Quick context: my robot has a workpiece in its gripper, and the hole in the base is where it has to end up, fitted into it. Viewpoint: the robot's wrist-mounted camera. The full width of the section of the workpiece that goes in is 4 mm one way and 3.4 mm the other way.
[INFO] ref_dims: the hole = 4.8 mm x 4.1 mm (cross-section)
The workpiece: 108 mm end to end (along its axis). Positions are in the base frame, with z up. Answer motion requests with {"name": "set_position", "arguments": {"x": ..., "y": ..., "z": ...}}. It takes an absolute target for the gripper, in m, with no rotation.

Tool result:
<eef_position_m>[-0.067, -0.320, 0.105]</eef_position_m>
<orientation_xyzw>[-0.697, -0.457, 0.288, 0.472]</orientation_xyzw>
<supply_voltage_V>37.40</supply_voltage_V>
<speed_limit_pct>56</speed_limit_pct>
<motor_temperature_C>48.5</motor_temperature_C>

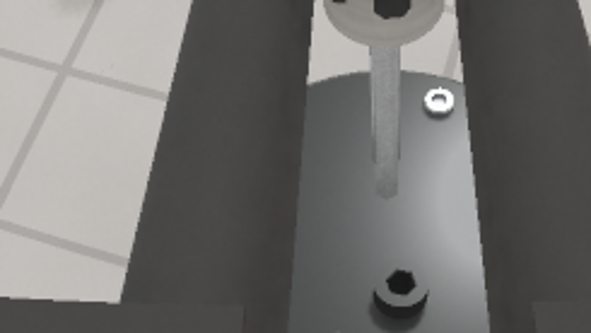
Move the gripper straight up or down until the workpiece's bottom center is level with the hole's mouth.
{"name": "set_position", "arguments": {"x": -0.067, "y": -0.320, "z": 0.076}}
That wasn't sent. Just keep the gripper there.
{"name": "set_position", "arguments": {"x": -0.067, "y": -0.320, "z": 0.105}}
